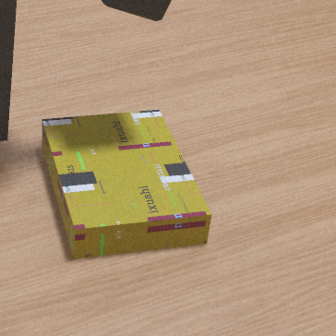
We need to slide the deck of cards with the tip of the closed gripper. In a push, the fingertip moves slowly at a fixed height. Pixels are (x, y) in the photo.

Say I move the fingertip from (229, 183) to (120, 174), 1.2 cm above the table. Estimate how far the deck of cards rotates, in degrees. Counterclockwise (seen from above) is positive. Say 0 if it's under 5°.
0
